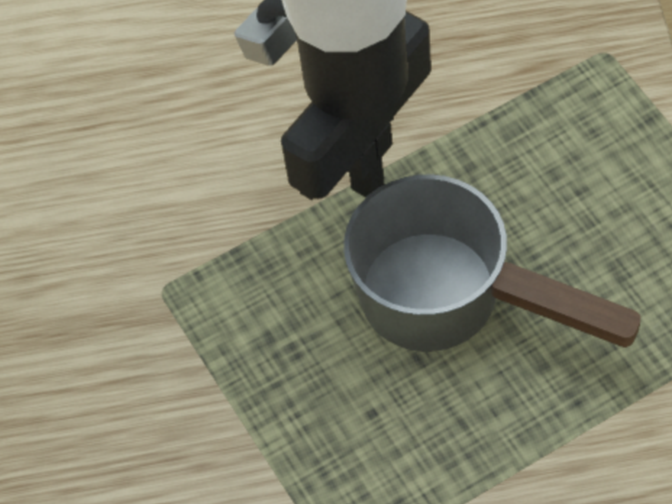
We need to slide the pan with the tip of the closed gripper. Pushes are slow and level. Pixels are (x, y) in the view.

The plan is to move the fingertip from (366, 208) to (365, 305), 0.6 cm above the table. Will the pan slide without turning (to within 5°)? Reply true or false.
false
